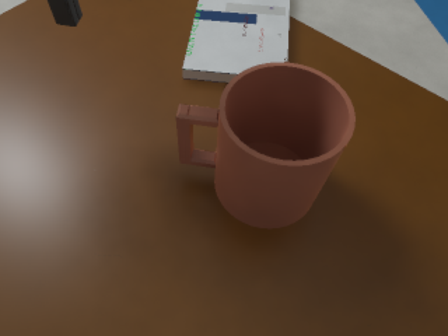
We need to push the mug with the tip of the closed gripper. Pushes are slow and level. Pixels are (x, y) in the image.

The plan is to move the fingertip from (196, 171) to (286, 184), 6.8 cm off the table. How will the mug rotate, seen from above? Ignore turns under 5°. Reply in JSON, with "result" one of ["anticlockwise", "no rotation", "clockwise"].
{"result": "anticlockwise"}
